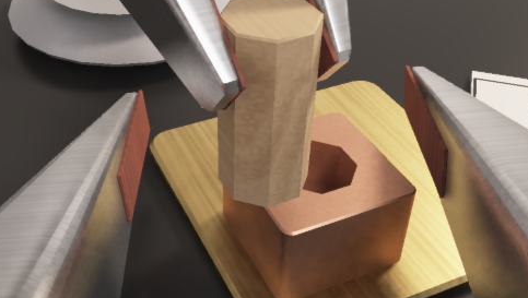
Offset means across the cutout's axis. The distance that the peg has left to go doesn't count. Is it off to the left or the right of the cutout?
left
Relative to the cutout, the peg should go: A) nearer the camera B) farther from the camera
B
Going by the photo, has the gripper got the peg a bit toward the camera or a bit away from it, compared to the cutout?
A bit toward the camera, 11.8 mm.
